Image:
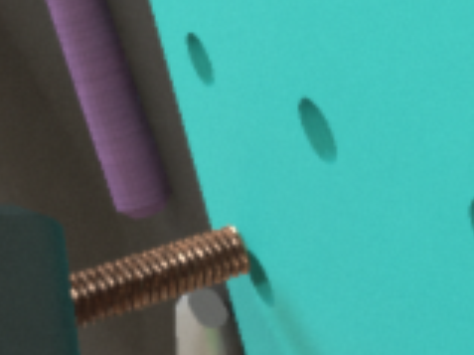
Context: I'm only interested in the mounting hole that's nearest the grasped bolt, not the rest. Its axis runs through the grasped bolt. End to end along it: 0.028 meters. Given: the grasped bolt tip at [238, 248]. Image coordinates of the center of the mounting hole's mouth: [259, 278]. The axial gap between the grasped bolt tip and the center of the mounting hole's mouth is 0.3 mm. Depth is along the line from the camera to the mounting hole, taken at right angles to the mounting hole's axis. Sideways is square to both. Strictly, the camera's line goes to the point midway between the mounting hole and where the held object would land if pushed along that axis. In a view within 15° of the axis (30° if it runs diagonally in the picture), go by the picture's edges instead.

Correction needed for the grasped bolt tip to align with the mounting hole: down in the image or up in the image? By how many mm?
down, 2.5 mm
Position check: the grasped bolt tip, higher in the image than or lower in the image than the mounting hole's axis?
higher
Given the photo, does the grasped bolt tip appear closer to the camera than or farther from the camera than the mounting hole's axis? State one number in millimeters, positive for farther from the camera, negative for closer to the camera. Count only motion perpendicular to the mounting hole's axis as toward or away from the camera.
1.0
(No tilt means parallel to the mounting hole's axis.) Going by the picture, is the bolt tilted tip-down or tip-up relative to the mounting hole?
tip-down
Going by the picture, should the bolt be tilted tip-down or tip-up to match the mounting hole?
tip-up
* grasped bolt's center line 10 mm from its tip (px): [127, 284]
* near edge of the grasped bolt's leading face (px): [247, 245]
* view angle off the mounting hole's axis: 73 degrees
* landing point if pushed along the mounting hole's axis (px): [241, 247]
